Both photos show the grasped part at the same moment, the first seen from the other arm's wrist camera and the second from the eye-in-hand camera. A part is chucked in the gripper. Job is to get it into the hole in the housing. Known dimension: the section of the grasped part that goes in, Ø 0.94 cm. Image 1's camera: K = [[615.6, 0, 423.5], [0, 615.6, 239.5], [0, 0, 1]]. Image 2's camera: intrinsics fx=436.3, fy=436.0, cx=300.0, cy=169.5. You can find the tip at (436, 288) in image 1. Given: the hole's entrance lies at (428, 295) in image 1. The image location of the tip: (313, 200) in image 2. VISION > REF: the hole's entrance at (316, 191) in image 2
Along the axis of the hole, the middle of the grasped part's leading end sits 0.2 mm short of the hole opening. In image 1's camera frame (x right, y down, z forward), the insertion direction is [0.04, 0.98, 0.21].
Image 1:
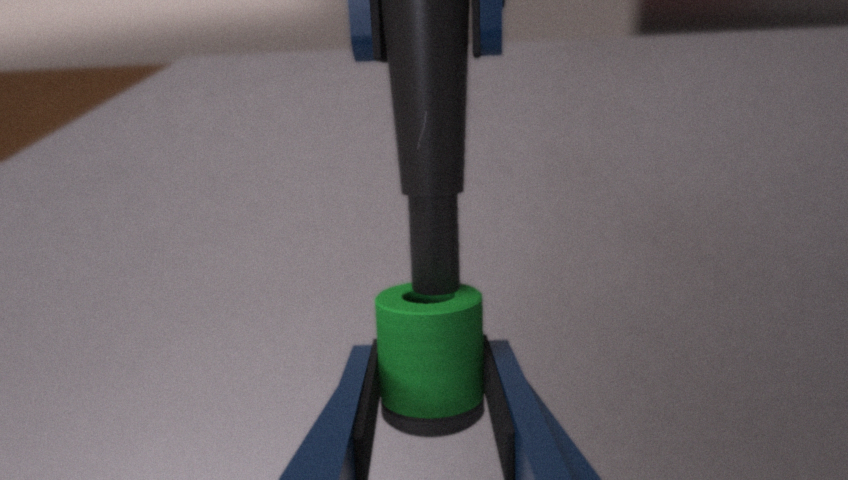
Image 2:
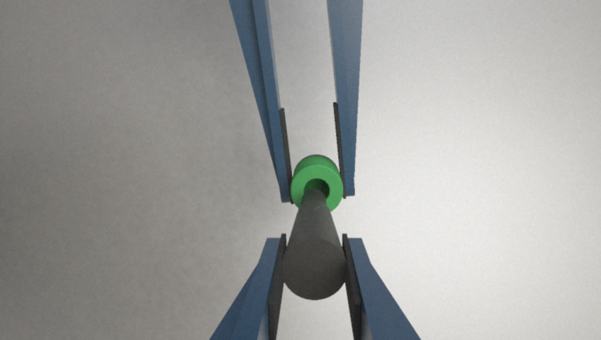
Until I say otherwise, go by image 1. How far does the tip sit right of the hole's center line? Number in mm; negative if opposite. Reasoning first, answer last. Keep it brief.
Tip at (436, 288), hole at (428, 295)
Gap along the axis ≈ 0.2 mm
Pushed straight in, it lands at (436, 289)
Its miss has a component of 7.9 px right
Scale that way ≈ 5.26 px/mm
Offset = 7.9 / 5.26 = 1.5 mm
=> 1.5
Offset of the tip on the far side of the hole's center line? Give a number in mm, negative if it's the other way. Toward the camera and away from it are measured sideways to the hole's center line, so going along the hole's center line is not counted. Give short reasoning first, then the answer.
Image 1: tip at (436, 288), hole at (428, 295)
Image 2: tip at (313, 200), hole at (316, 191)
Let g be the gap along the axis, d the offset away from image 1's camera, and s the offset to the right in image 1
s ≈ 1.5 mm
In image 1 it looks 1.2 mm out along the axis: 0.95 g + 0.3 d = 1.2
In image 2 it looks 3.6 mm out along the axis: 0.26 g + 0.96 d + 0.06 s = 3.6
Solving: g = 0.1 mm, d = 3.6 mm
=> 3.6
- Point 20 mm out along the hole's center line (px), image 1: (424, 188)
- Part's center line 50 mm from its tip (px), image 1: (426, 15)
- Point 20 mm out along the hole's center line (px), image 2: (317, 206)
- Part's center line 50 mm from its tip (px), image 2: (314, 252)
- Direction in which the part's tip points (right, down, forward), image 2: [0.03, -0.21, 0.98]
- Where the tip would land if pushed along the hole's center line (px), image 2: (313, 200)
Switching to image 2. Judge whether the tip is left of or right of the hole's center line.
Left
